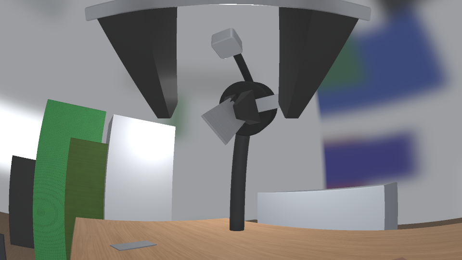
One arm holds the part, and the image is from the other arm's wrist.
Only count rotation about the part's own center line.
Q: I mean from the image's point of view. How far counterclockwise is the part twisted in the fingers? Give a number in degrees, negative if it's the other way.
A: 24
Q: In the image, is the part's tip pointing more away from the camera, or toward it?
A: Toward
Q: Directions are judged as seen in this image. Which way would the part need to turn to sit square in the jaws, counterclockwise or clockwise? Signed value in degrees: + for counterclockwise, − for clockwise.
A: -24
